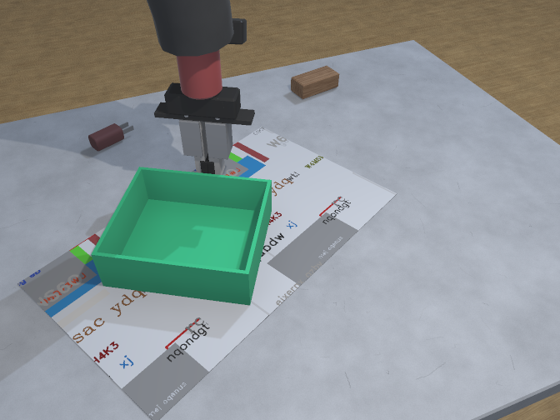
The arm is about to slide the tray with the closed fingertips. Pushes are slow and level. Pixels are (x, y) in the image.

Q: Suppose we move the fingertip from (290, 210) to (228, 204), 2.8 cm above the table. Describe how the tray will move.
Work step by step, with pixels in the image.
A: In the image, it goes mostly left.
The center of mass is at (191, 236). Projected to the push's height, it's at (190, 228).
The push's line passes above the center of mass.
Pushing left, above the center of mass, turns it counterclockwise.
Answer: It slides, and turns counterclockwise by about 15° (seen from above).
